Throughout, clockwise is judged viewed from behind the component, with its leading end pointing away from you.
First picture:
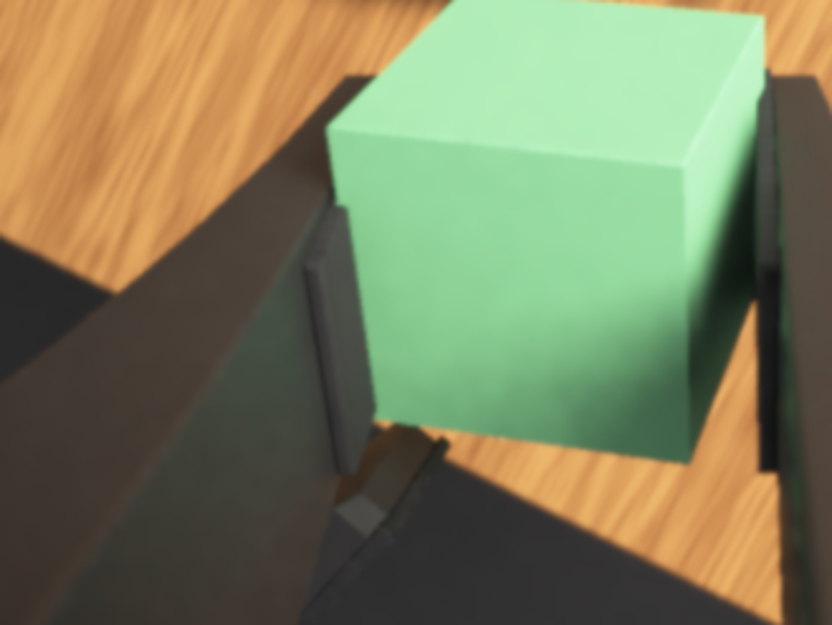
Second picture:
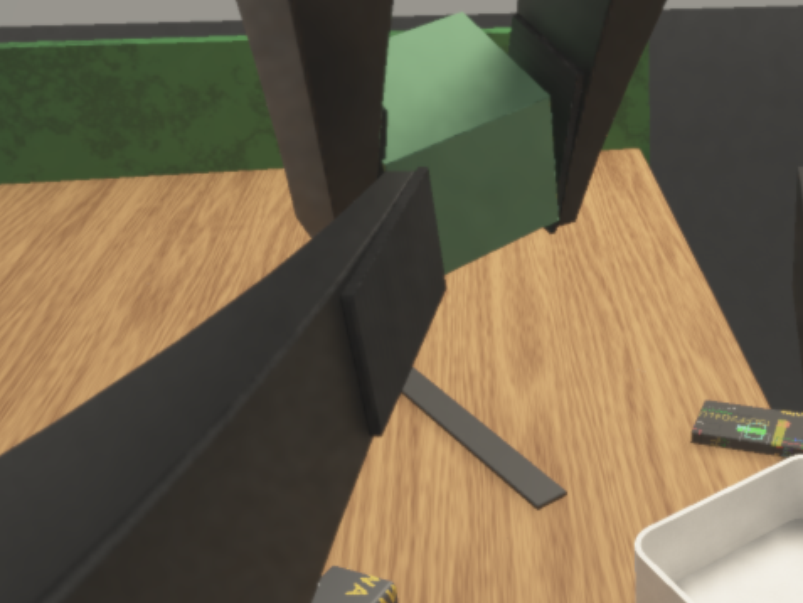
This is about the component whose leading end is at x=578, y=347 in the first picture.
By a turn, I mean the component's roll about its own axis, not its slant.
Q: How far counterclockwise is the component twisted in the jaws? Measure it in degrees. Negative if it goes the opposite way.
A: -13
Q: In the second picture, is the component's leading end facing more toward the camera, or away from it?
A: Toward
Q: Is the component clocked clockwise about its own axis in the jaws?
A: Yes
